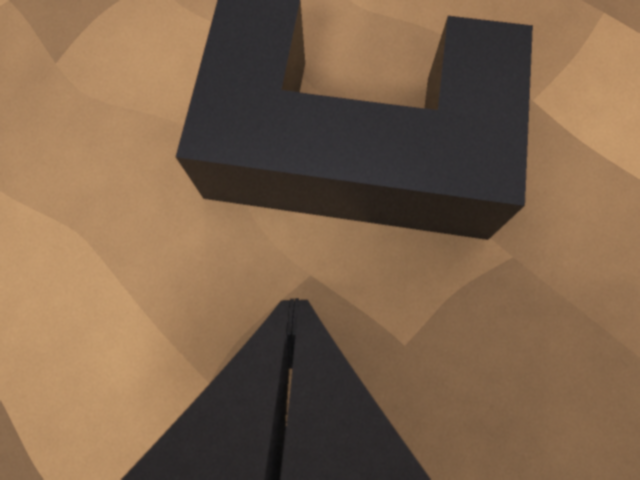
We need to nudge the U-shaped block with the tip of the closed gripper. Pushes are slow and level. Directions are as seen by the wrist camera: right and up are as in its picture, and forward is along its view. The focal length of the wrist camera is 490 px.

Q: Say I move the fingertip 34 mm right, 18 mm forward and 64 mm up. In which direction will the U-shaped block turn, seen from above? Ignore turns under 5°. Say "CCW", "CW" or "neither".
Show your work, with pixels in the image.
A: The push goes from [295, 314] to [395, 124].
In the image, it goes mostly up.
The center of mass is at [355, 130]. Projected to the push's height, it's at [354, 141].
The push's line passes right of the center of mass.
Pushing up, right of the center of mass, turns it counterclockwise.
Answer: CCW
